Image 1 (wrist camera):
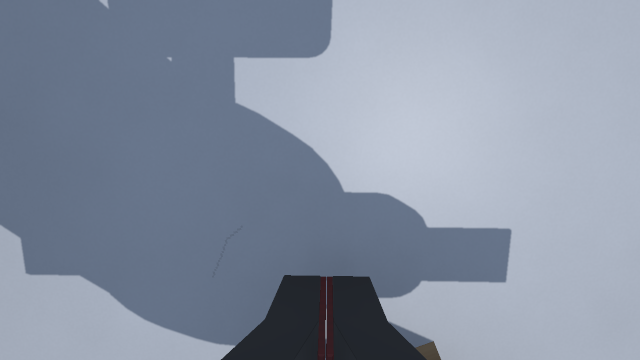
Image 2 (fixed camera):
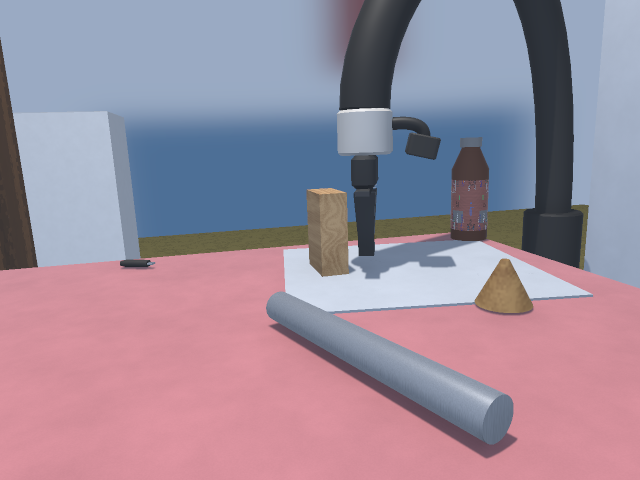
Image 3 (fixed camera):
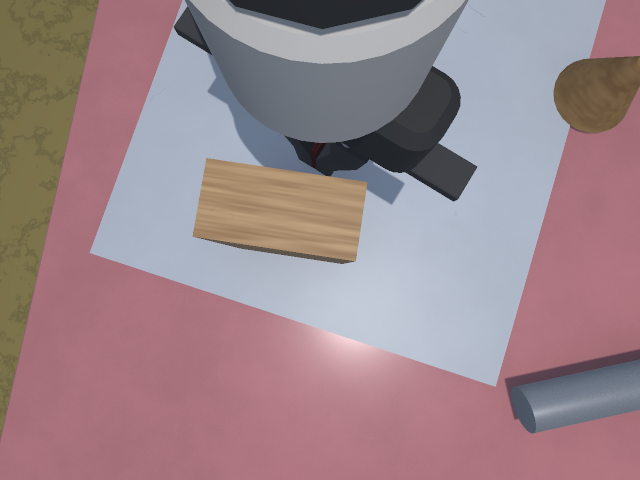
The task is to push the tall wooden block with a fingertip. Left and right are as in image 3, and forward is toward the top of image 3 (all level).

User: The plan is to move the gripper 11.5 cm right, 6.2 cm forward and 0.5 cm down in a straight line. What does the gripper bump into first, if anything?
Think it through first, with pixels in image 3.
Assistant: Path of the gripper's tip: [322, 155] to [511, 57]
Height above the table: 1.6 cm to 1.1 cm
Nothing is in the way.
Answer: Nothing
